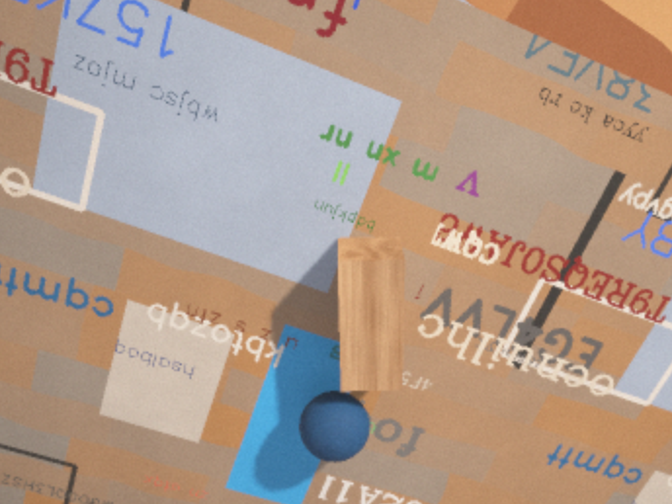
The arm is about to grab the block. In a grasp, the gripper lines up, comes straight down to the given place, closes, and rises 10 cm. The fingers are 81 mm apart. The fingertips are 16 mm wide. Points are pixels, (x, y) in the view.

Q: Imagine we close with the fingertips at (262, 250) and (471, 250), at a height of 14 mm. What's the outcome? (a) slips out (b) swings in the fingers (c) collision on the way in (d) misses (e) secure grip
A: e
